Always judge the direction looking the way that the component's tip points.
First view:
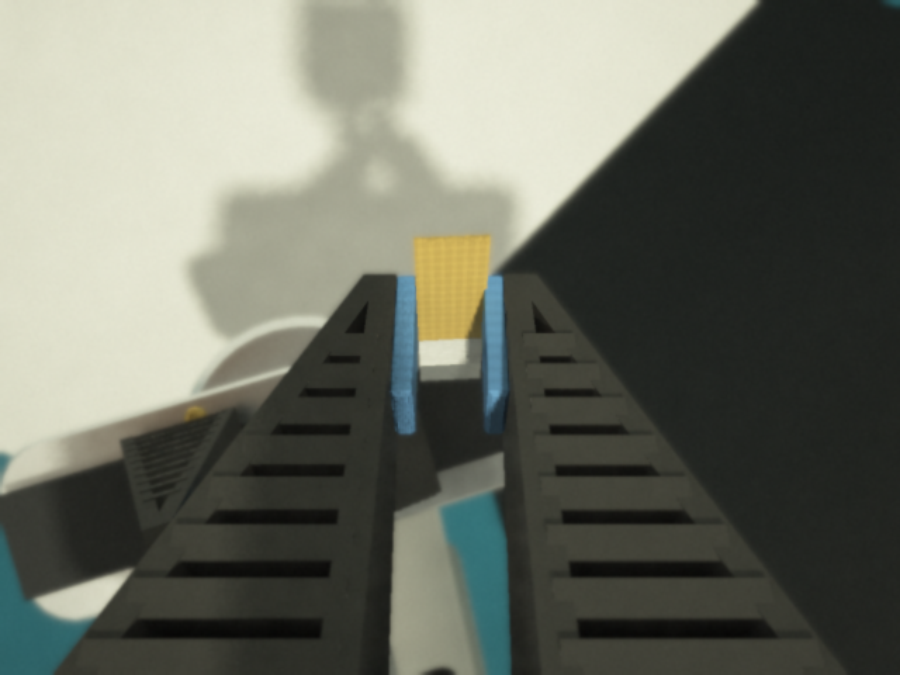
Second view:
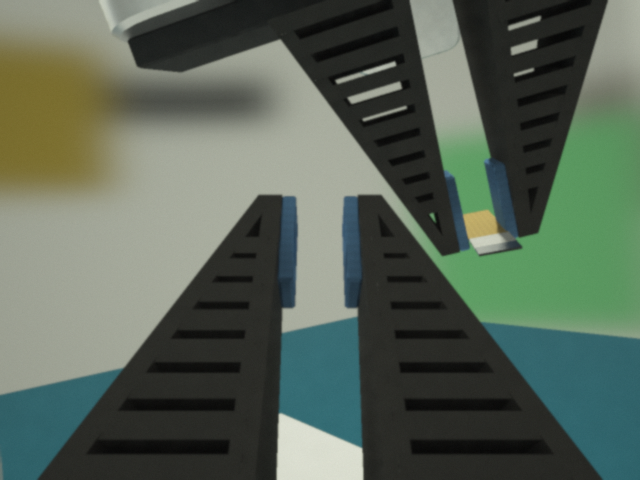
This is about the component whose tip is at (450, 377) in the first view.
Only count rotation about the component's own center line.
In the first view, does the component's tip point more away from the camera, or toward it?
Away

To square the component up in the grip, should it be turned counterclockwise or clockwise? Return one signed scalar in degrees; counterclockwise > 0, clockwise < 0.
-4
